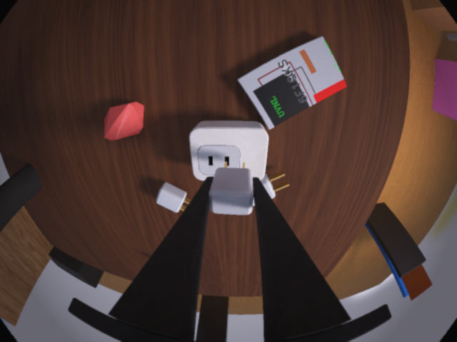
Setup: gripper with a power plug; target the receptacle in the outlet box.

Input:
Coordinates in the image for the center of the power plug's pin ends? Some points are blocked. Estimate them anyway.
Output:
[234, 165]
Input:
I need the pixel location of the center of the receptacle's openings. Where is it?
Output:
[218, 161]
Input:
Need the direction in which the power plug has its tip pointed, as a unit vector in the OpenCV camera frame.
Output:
[0.08, -0.51, 0.86]
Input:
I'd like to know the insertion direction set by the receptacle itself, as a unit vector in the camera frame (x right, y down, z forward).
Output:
[0.05, -0.49, 0.87]
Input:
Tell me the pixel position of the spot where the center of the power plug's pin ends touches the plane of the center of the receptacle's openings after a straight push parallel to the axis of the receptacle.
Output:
[235, 161]
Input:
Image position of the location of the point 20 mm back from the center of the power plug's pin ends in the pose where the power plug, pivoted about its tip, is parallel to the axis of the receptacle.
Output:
[234, 180]
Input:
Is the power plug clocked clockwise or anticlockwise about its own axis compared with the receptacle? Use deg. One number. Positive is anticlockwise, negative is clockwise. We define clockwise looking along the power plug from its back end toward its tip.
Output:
0
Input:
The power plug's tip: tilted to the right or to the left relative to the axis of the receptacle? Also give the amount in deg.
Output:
2° right
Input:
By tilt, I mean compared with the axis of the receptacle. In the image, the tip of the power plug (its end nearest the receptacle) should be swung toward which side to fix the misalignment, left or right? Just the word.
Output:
left
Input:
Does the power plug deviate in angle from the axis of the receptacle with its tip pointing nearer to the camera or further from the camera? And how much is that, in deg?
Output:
2° nearer
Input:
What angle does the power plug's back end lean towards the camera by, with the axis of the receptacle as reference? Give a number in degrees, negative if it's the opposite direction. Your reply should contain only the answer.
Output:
-2
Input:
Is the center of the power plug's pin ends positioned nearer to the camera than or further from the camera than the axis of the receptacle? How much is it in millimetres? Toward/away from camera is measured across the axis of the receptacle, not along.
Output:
1.6 mm nearer
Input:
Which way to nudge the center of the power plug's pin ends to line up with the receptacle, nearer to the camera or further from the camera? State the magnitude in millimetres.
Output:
1.6 mm further
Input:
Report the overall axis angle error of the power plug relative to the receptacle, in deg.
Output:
2
